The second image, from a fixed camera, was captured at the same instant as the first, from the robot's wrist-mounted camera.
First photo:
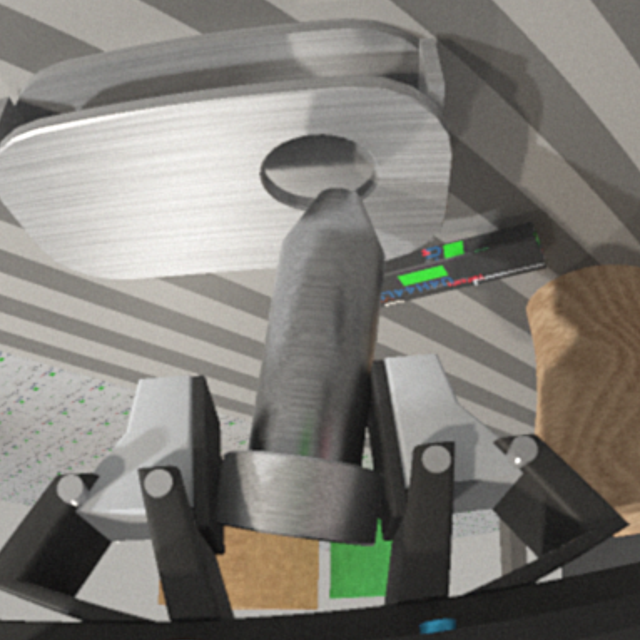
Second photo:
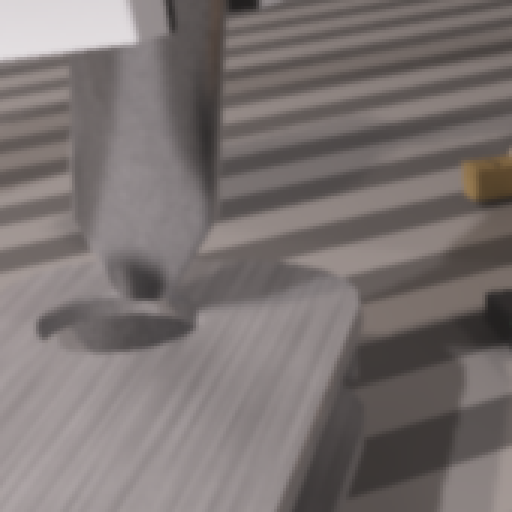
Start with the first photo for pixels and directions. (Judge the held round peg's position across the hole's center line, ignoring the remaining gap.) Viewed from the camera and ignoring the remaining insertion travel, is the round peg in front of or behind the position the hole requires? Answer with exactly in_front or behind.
behind
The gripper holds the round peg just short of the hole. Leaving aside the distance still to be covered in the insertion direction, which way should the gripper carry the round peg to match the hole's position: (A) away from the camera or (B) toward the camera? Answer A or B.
B
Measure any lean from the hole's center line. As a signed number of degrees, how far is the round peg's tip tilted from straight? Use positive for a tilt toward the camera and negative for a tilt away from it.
+8°
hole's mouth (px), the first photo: [319, 175]
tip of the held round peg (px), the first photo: [339, 199]
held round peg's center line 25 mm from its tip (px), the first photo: [325, 310]
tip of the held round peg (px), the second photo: [144, 285]
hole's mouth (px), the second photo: [119, 320]
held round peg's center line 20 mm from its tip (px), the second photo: [146, 163]
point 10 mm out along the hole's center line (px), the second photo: [113, 256]
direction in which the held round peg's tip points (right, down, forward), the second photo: [-0.01, 0.83, 0.56]
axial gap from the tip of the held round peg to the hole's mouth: 4.1 mm
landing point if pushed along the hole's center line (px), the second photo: [147, 311]
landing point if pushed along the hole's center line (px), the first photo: [339, 184]
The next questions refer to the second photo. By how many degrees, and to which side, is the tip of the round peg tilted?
5° to the left
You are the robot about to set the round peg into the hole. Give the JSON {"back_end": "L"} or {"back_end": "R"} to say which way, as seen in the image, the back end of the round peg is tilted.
{"back_end": "R"}
